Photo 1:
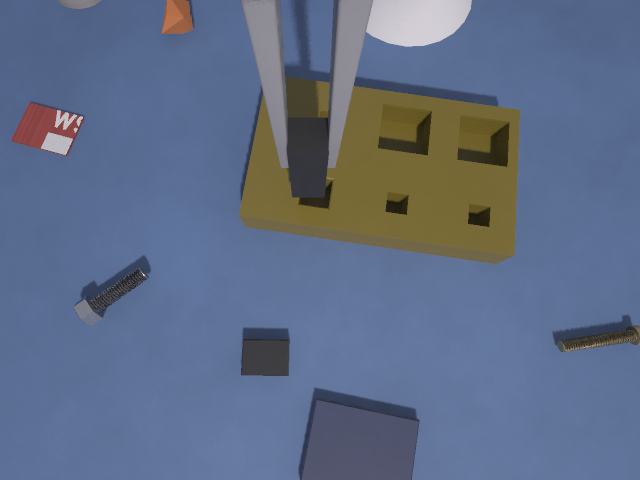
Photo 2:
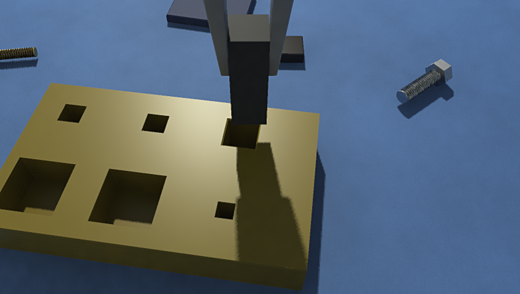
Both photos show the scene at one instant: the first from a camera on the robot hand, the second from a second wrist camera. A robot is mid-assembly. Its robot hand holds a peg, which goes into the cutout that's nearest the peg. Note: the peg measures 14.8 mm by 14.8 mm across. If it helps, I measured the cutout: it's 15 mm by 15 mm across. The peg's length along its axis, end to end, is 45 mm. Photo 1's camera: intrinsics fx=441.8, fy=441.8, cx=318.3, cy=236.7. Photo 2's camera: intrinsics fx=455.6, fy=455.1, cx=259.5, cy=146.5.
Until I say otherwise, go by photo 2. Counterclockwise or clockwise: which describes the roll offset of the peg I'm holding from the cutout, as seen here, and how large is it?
Counterclockwise, 9.0°.

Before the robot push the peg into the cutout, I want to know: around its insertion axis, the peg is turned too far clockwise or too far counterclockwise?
Too far counterclockwise

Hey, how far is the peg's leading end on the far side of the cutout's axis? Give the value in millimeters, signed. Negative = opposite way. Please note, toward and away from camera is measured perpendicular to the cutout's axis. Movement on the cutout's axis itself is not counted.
0.7
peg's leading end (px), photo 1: x=308, y=182
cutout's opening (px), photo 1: x=315, y=191
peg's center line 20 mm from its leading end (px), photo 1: x=308, y=164
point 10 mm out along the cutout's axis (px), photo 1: x=315, y=183
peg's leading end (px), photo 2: x=249, y=111
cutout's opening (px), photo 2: x=241, y=133
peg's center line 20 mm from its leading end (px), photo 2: x=248, y=78
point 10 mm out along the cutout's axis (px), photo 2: x=241, y=119
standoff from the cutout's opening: 14.2 mm
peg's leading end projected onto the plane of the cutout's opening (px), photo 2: x=249, y=132
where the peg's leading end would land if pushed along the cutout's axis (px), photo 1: x=308, y=192

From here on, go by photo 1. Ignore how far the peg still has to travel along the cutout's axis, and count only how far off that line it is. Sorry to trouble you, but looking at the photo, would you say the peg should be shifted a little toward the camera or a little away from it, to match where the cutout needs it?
away

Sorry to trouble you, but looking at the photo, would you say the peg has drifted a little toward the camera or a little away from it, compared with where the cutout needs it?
toward
